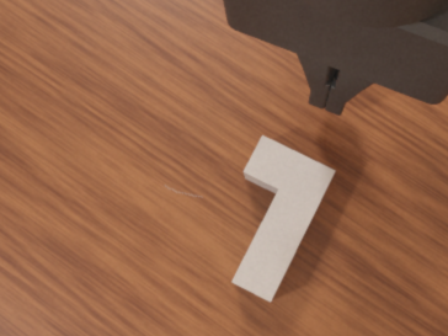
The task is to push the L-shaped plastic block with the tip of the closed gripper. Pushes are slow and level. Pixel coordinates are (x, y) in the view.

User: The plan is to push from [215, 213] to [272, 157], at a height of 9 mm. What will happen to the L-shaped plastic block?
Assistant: It slides, and turns clockwise by about 30° (seen from above).
